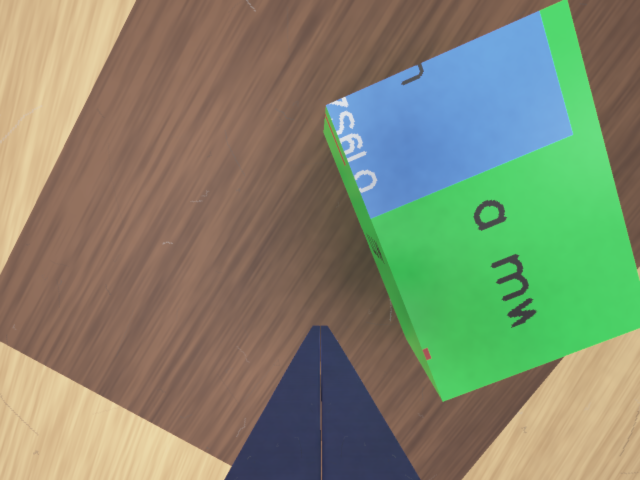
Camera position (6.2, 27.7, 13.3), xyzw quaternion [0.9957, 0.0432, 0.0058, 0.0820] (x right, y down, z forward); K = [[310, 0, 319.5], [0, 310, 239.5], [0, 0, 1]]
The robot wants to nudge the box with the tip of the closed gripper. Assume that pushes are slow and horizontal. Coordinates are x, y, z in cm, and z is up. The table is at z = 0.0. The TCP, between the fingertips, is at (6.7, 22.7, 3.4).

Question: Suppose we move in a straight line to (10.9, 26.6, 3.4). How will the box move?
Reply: It slides along with almost no turn.

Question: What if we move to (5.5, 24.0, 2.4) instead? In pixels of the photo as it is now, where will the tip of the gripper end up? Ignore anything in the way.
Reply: (291, 289)

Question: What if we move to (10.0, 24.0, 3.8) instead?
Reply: (426, 313)

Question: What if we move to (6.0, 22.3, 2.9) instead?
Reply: (300, 339)
